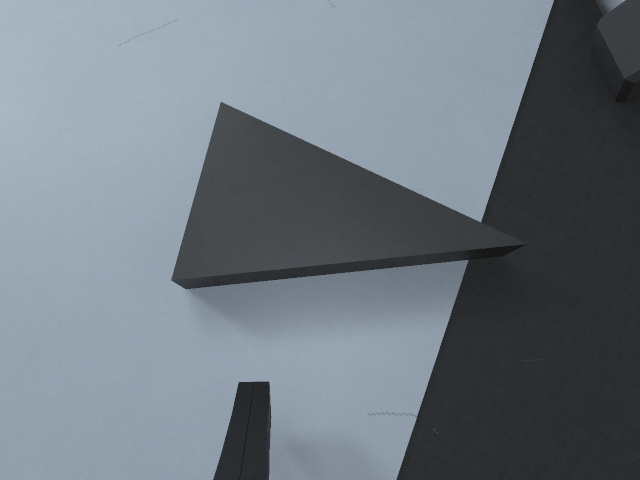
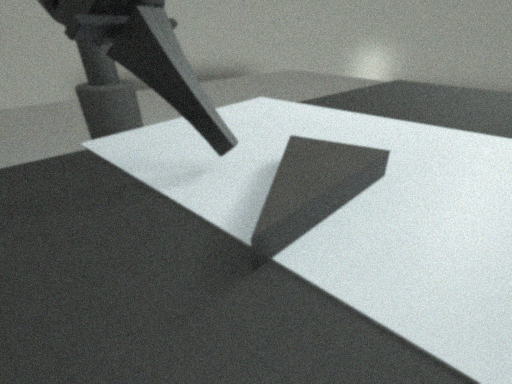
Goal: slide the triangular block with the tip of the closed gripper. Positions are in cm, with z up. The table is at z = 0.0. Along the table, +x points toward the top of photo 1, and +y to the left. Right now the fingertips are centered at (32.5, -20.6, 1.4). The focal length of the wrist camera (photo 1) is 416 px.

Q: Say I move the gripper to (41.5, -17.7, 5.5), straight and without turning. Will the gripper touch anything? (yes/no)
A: no

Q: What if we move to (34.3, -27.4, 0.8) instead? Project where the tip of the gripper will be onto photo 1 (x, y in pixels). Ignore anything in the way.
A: (440, 341)
